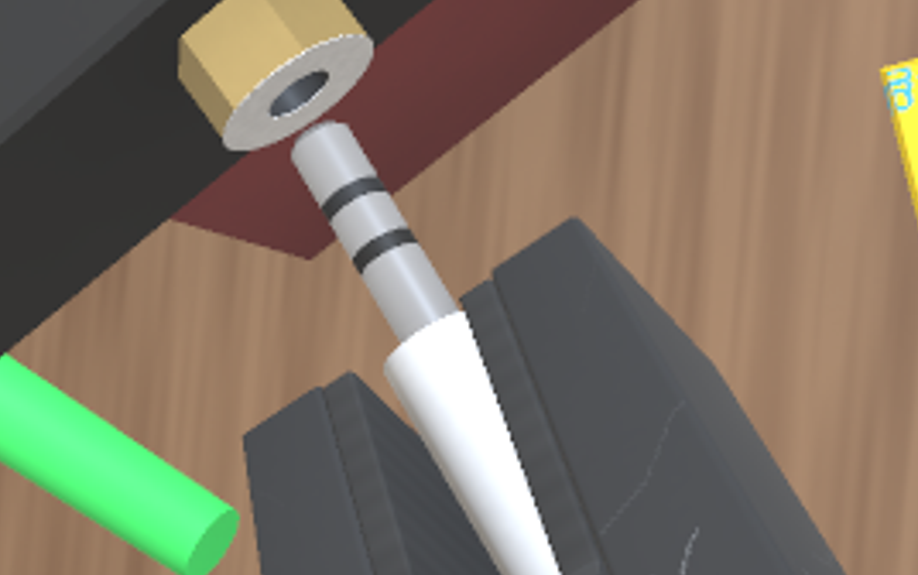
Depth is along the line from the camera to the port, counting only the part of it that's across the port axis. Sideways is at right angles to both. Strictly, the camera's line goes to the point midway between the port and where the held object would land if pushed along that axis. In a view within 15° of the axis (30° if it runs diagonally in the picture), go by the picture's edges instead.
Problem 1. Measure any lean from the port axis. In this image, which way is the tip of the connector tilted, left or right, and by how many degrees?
Right, 5 degrees

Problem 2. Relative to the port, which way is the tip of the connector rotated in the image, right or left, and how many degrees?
Right, 5 degrees

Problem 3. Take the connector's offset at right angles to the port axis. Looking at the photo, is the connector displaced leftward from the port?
Yes

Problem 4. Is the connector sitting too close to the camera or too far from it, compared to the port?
Too close

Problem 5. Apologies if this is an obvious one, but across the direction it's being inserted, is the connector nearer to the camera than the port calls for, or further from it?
nearer

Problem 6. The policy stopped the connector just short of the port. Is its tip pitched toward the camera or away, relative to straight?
Its tip is pitched away from the camera.

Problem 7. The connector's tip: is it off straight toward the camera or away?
Away, by 4°.

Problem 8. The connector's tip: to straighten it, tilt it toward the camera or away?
Toward, by 4°.
